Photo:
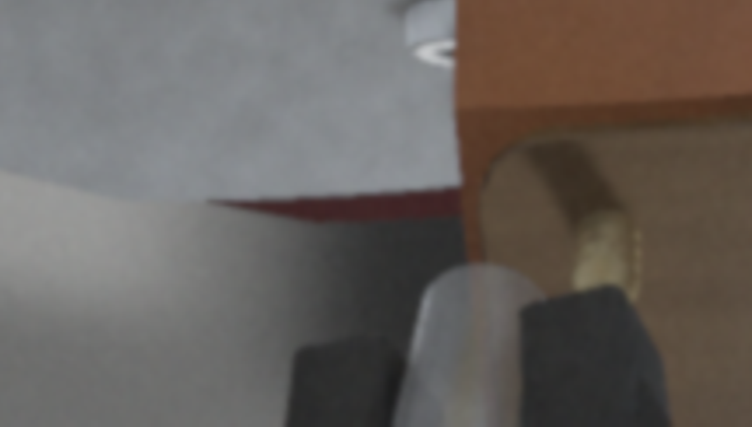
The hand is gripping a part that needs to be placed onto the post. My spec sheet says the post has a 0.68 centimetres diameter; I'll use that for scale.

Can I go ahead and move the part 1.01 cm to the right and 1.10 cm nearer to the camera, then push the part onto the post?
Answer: Not yet. That move goes the wrong way. Swing the part's back end 3° nearer to the camera, pivoting on its leading end. Move the part 1.01 cm to the right and 1.10 cm further from the camera. Then push it straight on.
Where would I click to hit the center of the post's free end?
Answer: [604, 300]
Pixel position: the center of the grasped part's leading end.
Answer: [486, 310]
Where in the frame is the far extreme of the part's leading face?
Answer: [481, 355]
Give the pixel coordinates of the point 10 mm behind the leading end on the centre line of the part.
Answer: [473, 388]
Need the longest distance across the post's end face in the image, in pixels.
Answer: 54 px
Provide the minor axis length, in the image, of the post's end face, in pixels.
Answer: 42 px
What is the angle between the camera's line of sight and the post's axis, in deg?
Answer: 34°
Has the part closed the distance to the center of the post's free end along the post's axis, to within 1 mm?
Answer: No
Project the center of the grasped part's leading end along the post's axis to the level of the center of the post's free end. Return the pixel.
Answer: [511, 196]
